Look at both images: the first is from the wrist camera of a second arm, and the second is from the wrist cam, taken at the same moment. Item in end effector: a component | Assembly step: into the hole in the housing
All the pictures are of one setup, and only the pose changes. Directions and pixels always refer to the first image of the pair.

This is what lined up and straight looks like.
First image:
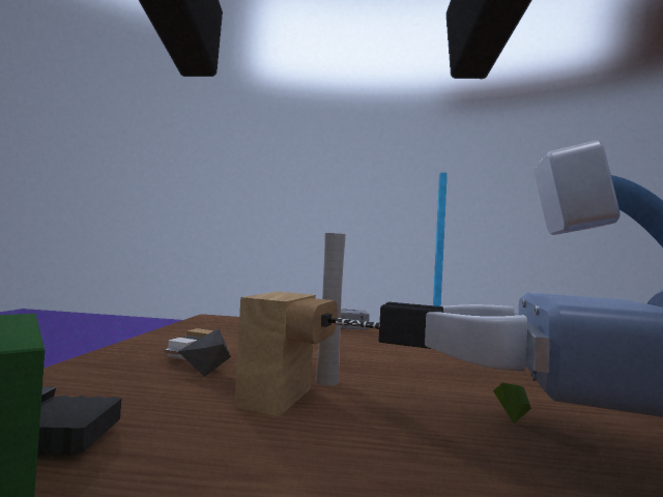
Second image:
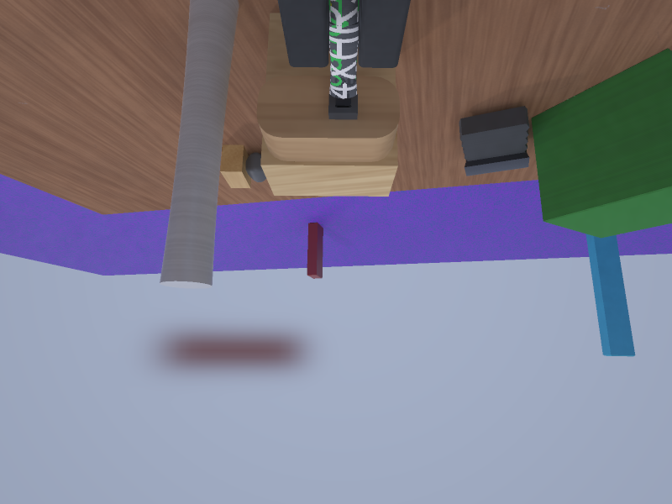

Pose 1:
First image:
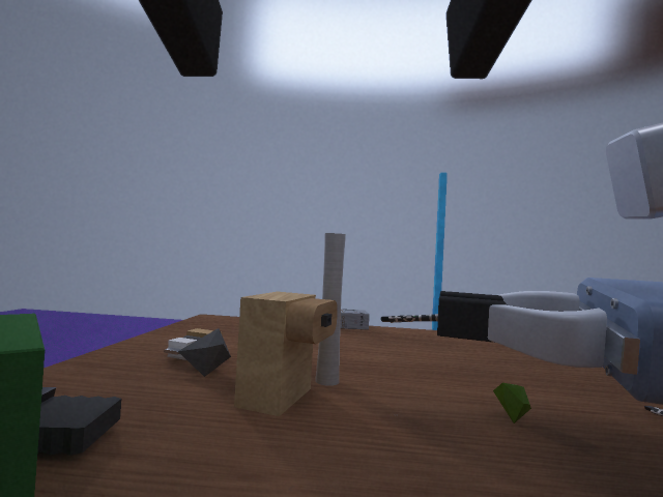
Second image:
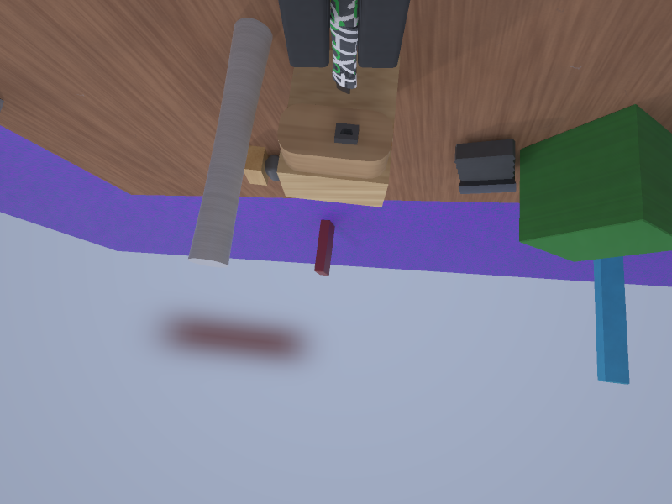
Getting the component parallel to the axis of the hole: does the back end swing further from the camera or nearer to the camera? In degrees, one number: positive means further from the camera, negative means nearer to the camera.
+2
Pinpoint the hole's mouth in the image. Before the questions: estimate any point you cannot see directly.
[329, 320]
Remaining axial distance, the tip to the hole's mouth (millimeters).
32.3 mm

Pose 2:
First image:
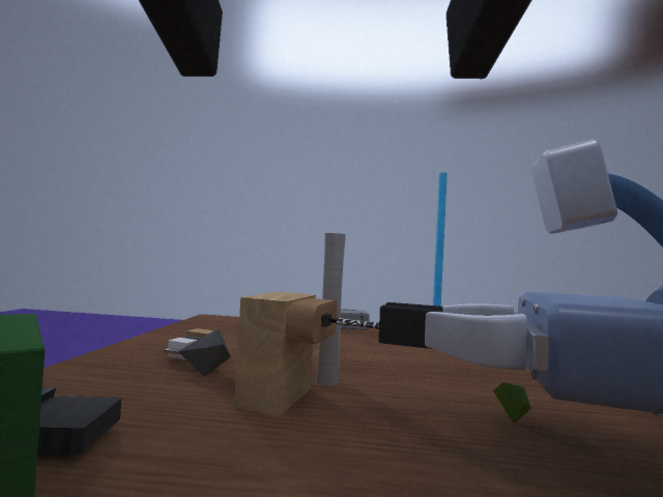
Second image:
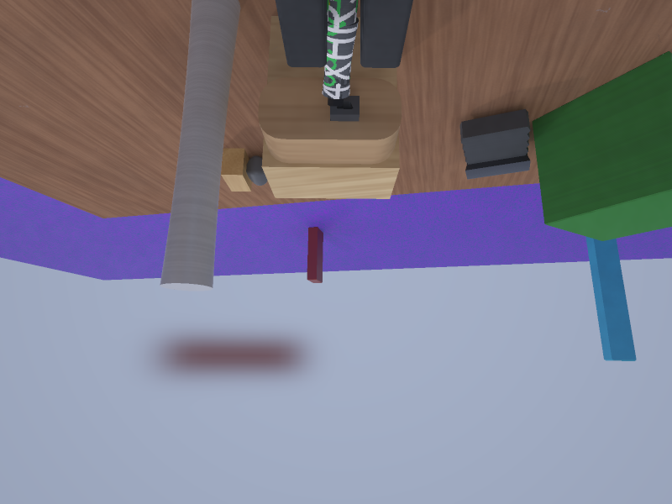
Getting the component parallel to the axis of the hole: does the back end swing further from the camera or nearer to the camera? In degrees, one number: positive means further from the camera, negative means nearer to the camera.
+3
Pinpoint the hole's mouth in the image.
[329, 320]
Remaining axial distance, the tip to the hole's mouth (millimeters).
0.3 mm
